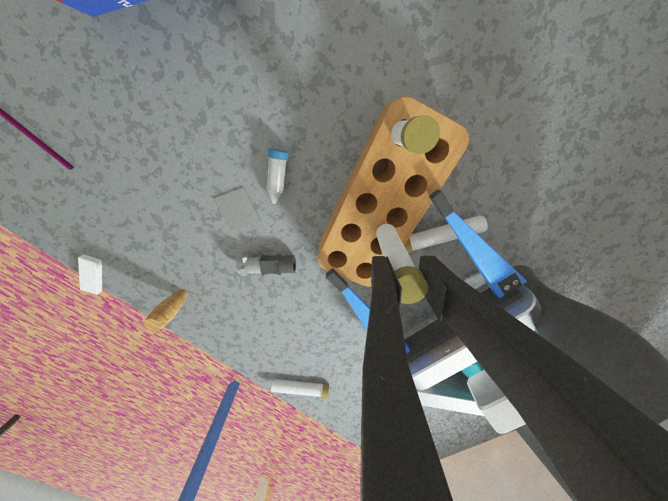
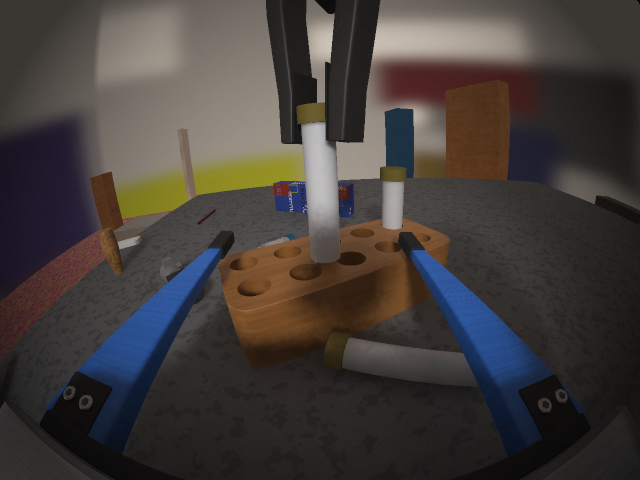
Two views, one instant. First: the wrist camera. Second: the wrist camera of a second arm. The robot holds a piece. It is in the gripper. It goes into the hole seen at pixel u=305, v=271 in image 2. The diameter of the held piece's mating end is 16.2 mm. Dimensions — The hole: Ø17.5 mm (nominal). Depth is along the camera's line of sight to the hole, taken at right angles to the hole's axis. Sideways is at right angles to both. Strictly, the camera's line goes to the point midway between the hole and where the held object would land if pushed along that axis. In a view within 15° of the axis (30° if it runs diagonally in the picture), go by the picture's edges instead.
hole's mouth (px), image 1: (380, 245)
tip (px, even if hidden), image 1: (385, 232)
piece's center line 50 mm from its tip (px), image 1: (398, 262)
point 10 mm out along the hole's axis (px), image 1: (382, 250)
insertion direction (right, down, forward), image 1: [0.02, -0.44, 0.90]
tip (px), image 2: (325, 257)
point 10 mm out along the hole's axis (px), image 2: (304, 254)
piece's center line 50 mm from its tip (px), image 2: (320, 166)
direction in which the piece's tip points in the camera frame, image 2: [0.06, 0.92, 0.40]
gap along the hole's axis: 0.0032 m
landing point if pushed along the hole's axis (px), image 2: (326, 262)
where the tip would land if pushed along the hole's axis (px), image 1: (385, 231)
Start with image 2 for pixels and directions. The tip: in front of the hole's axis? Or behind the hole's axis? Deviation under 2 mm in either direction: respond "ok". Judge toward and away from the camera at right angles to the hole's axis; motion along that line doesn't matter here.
behind
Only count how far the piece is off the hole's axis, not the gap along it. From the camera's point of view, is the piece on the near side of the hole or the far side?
The far side.
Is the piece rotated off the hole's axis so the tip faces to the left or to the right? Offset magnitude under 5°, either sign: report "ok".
ok
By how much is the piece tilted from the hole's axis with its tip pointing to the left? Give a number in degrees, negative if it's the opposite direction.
0
